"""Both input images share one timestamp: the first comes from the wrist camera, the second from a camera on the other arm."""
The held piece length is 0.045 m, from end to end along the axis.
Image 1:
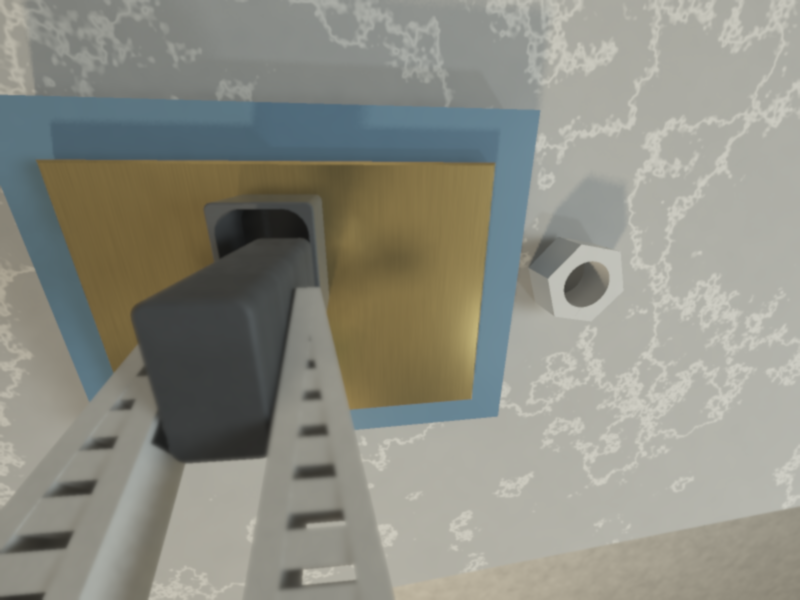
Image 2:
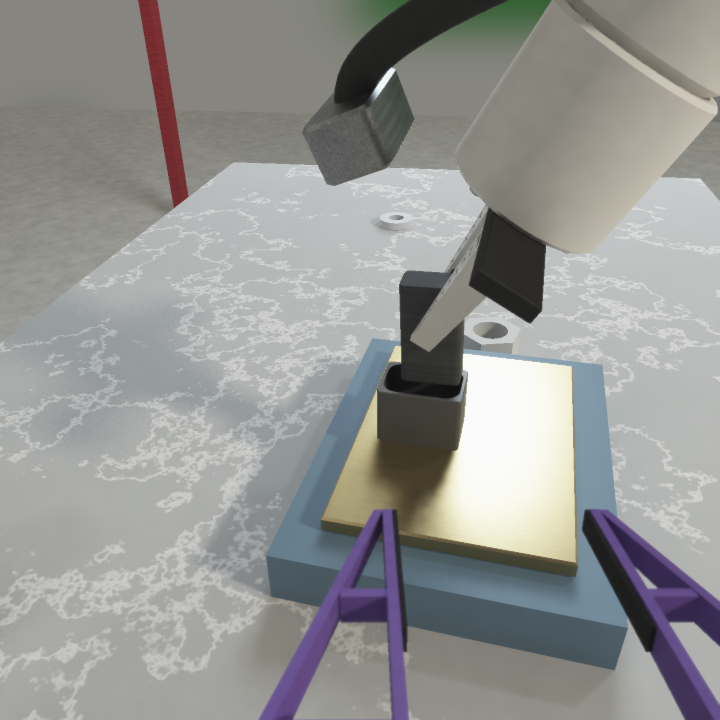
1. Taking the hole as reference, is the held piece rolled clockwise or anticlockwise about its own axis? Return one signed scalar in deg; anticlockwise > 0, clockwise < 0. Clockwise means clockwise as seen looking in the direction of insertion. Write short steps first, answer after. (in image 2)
Across its leading end, its midline runs from (405, 371) to (460, 377)
Matched to the hole, that would run from (405, 371) to (460, 377)
So it's rolled about 0°
Final answer: 0
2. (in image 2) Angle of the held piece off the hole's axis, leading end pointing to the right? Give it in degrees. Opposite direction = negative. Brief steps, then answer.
Leading end at (432, 374)
30 mm back along its center line: (432, 313)
If it were straight, that would be at (435, 311)
The difference has a component of 2.8 px to the left
At about 2.51 px/mm, that's 2.8 / 2.51 = 1.1 mm
Its rear end leans asin(1.1 / 30) = 2° that way, so its leading end points to the right
Final answer: 2
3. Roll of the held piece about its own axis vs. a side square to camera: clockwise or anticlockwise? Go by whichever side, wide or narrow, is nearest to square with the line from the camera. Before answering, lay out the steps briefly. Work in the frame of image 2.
Across its leading end, its midline runs from (405, 371) to (460, 377)
Square to the camera, that would run from (404, 374) to (460, 374)
So it's rolled about 9° clockwise
Final answer: clockwise
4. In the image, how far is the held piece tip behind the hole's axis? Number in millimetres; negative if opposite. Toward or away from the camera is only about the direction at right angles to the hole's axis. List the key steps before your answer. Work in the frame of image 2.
Image 2: leading end at (432, 374), hole at (423, 380)
Image 1: leading end at (286, 286), hole at (268, 274)
Let g be the gap along the axis, d the offset away from image 2's camera, and s the offset to the right in image 2
s ≈ 3.6 mm
In image 2 it looks 2.7 mm out along the axis: 0.83 g + 0.55 d = 2.7
In image 1 it looks -0.2 mm out along the axis: 0.37 g - 0.7 d + 0.61 s = -0.2
Solving: g = 0.7 mm, d = 3.8 mm
Final answer: 3.8
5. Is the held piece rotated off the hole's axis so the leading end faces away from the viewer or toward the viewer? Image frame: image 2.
away
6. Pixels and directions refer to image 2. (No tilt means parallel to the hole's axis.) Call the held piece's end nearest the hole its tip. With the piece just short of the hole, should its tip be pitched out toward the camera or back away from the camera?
Out toward the camera
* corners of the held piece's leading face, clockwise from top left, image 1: (253, 240), (308, 239), (316, 327), (266, 329)
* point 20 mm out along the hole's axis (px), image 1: (245, 304)
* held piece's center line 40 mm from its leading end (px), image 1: (223, 369)
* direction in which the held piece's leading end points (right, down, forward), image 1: [-0.09, -0.34, 0.94]
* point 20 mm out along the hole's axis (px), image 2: (425, 339)
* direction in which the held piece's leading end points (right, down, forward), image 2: [0.06, 0.83, 0.56]
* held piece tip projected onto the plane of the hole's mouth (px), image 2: (432, 376)
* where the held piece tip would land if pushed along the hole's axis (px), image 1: (287, 285)
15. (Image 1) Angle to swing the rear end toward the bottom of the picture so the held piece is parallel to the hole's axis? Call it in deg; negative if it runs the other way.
2
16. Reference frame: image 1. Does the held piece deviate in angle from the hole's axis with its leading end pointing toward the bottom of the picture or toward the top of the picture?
down
